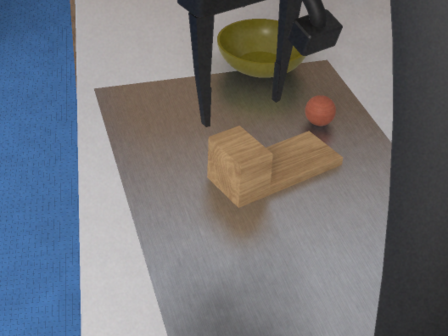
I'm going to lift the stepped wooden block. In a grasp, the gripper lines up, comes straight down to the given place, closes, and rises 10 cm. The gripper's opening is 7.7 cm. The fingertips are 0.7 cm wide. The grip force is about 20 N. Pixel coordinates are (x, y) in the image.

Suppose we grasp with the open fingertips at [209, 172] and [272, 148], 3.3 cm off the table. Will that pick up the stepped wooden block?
Yes
